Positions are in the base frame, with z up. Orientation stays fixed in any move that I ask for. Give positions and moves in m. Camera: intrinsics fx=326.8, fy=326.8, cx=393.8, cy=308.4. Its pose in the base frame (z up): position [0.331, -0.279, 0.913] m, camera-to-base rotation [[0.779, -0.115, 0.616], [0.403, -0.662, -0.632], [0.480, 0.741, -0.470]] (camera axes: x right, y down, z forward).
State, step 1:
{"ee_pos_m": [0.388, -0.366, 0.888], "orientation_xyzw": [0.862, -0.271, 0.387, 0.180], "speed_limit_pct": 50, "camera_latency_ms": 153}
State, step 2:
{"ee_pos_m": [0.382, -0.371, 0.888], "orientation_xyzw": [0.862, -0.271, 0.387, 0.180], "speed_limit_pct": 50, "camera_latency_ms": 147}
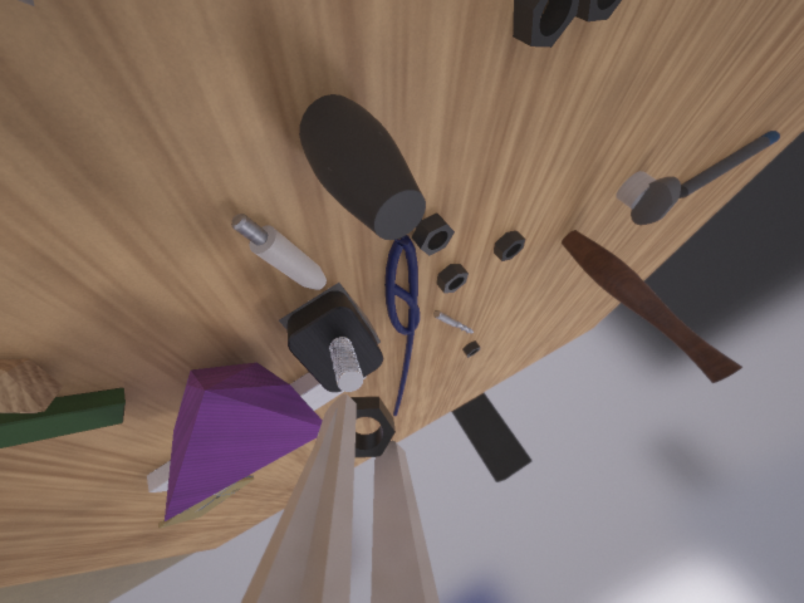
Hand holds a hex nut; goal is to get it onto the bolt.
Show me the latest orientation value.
[0.862, -0.271, 0.387, 0.180]
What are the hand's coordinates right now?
[0.382, -0.371, 0.888]
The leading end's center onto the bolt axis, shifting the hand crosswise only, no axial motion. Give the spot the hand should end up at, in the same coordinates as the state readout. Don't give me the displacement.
[0.380, -0.370, 0.887]
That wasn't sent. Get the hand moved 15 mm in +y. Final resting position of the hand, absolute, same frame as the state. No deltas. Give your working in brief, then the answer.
Now at [0.382, -0.371, 0.888]
Move by [0.000, 0.015, 0.000]
x: 0.382 + 0.000 = 0.382
y: -0.371 + 0.015 = -0.356
z: 0.888 + 0.000 = 0.888
Final answer: [0.382, -0.356, 0.888]
